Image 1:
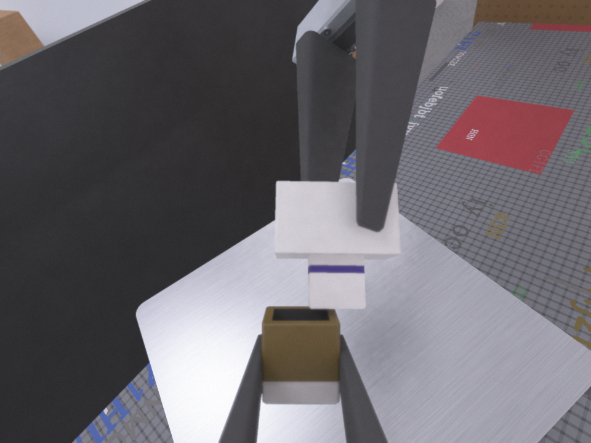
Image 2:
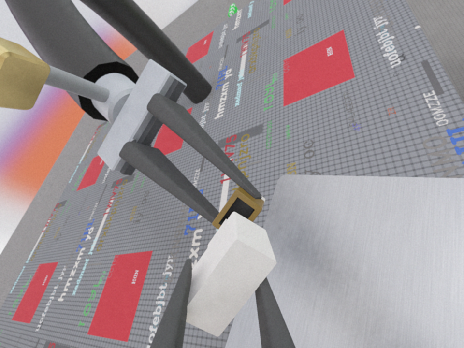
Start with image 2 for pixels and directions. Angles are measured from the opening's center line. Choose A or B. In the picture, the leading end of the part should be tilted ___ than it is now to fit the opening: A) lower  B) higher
A
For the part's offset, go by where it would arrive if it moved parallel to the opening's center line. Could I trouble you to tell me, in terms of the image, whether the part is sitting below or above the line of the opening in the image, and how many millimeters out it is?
Below, 13.3 mm
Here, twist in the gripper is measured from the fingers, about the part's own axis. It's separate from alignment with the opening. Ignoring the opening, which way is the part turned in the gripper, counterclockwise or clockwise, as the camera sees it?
It's turned clockwise in the gripper.
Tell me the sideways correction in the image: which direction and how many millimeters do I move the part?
Right, 7.1 mm
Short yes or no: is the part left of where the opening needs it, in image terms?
Yes
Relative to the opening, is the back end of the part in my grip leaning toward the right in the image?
Yes
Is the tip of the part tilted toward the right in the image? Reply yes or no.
no
